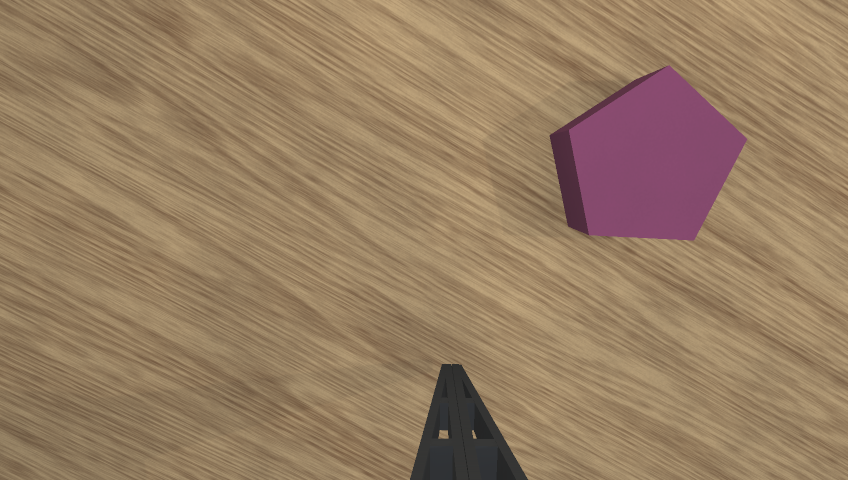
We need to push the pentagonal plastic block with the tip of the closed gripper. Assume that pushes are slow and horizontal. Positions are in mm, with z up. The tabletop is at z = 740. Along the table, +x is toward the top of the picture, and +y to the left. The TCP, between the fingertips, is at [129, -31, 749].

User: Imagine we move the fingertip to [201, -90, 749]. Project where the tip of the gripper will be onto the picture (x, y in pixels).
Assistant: [613, 189]

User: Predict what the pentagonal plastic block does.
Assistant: It slides along with almost no turn.
